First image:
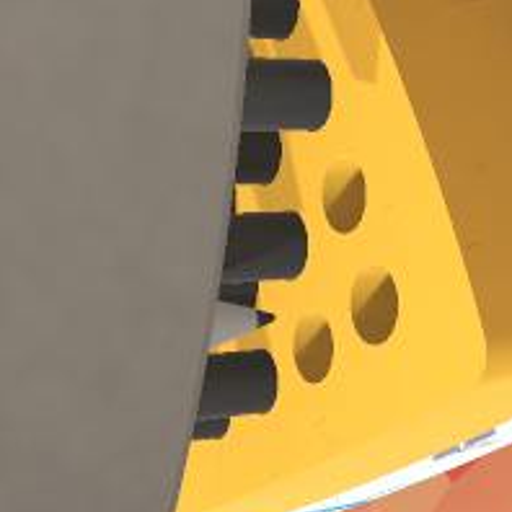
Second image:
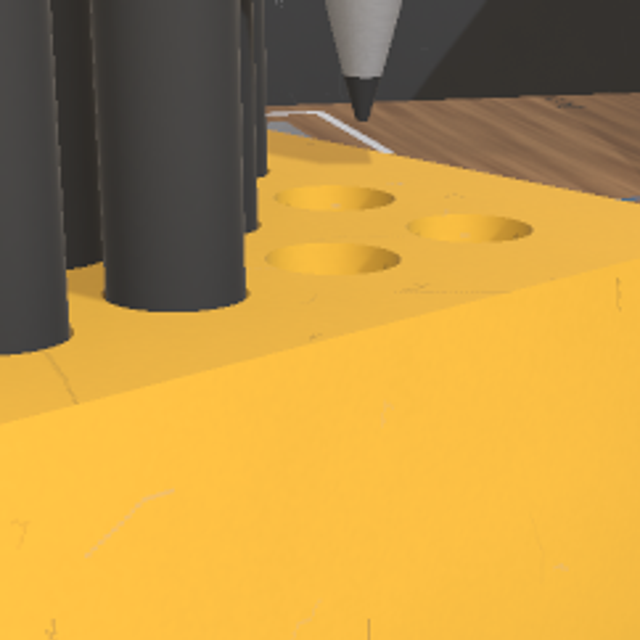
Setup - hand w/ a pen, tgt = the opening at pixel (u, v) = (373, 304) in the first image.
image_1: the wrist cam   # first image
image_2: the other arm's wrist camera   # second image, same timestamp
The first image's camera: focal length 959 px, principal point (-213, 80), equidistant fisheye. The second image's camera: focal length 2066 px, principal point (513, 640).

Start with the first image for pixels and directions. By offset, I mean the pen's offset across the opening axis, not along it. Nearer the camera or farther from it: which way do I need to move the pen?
Nearer the camera.

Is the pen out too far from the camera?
Yes
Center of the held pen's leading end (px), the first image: (273, 317)
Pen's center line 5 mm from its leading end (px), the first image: (244, 320)
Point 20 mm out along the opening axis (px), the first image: (255, 315)
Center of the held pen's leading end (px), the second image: (362, 120)
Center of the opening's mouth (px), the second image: (469, 228)
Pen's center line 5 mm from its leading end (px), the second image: (362, 59)
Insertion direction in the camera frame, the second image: [-0.03, 0.91, 0.40]
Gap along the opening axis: 10.3 mm
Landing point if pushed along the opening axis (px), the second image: (362, 240)
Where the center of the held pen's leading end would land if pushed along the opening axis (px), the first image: (330, 312)
